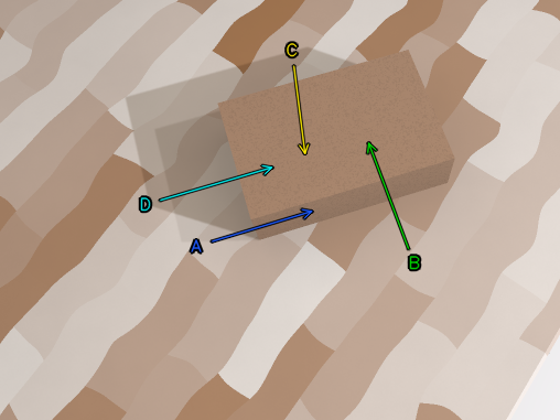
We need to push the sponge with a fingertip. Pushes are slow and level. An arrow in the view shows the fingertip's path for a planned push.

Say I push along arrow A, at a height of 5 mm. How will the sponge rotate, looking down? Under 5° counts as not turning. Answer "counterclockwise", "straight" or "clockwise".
counterclockwise
